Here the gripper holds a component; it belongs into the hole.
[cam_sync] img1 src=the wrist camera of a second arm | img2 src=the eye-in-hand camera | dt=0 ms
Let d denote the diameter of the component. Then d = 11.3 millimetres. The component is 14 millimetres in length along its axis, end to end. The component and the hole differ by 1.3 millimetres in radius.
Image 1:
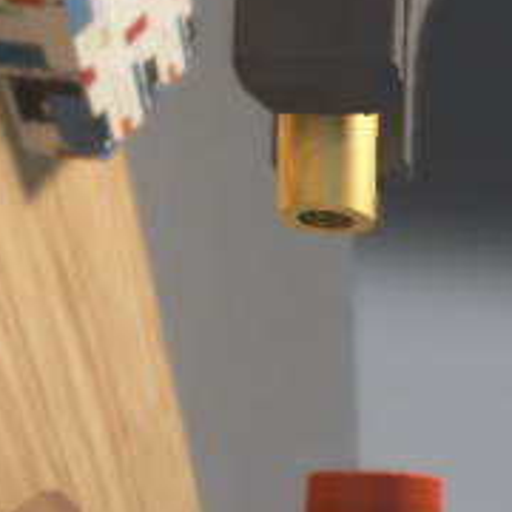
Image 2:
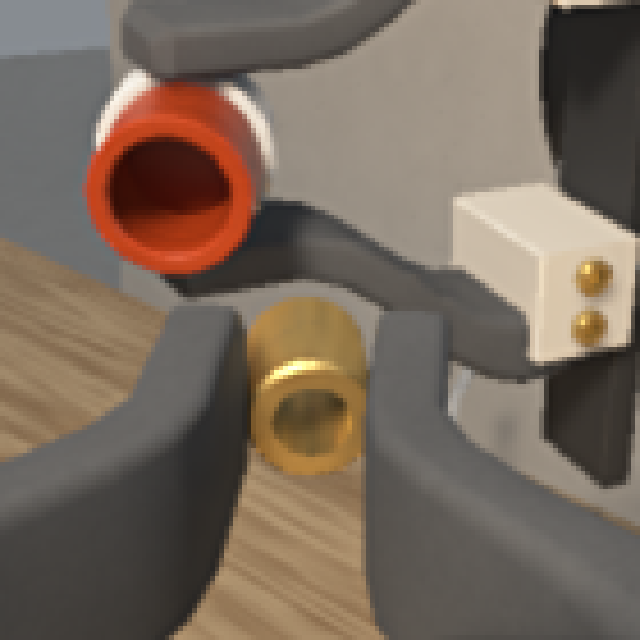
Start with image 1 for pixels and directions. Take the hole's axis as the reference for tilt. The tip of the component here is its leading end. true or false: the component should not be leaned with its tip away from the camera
true
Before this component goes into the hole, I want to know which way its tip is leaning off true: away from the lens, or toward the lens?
Away from the lens
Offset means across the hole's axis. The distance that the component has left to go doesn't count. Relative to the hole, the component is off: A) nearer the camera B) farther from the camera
A
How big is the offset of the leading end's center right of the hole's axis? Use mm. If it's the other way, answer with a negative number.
-7
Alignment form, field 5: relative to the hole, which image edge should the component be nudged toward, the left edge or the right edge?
Right edge
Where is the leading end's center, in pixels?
(326, 220)
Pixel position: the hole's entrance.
(374, 476)
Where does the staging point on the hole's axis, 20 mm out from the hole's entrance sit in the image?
(379, 331)
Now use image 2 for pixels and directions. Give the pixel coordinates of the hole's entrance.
(170, 199)
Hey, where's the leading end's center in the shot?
(305, 350)
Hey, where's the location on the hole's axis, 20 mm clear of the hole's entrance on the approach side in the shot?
(144, 267)
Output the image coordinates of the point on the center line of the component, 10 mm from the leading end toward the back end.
(310, 399)
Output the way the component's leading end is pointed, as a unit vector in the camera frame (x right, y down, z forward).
[-0.15, -0.45, 0.88]
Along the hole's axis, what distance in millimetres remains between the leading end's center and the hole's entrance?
28 mm
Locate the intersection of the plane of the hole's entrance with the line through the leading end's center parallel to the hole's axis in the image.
(313, 241)
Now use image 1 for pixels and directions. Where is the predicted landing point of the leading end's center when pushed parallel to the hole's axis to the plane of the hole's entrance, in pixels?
(319, 463)
